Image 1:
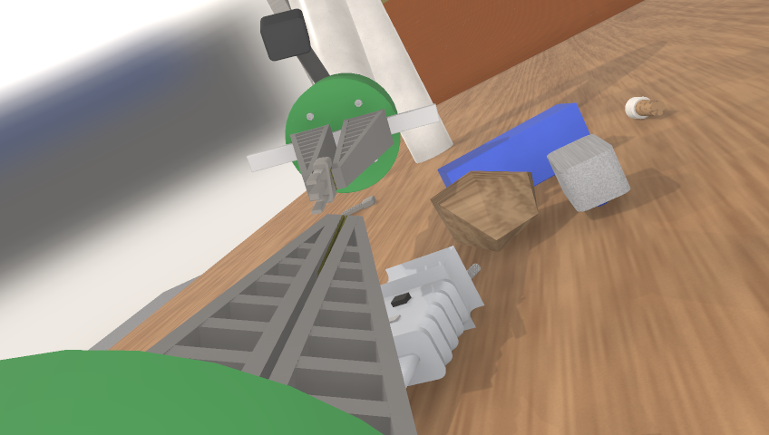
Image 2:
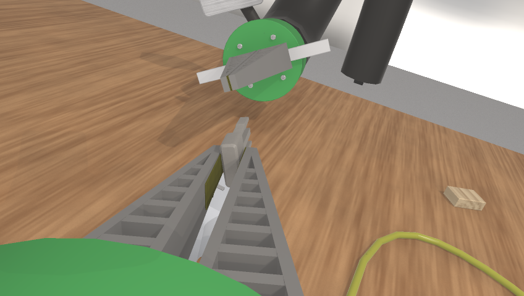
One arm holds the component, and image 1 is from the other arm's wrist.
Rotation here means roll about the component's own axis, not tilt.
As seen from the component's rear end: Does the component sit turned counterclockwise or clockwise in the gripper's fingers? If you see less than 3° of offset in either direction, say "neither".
Counterclockwise

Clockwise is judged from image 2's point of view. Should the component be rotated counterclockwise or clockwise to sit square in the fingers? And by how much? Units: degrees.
Clockwise, 8°

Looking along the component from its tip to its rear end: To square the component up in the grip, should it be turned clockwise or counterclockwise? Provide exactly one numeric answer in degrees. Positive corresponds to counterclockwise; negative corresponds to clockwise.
8
